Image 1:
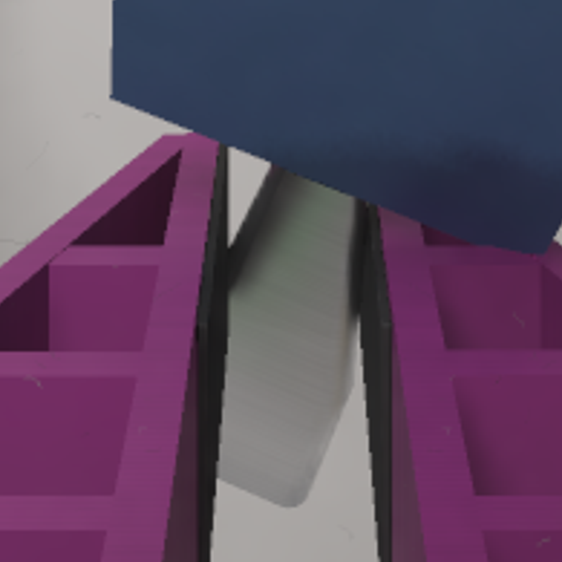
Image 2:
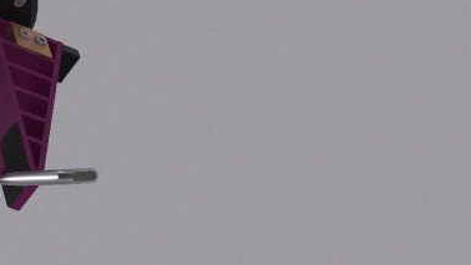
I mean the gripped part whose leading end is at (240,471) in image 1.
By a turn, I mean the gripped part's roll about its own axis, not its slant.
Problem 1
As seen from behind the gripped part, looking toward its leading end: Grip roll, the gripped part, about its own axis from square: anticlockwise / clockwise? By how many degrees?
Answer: clockwise, 20°

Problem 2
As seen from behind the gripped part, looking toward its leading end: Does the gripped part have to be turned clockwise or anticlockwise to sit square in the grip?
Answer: anticlockwise
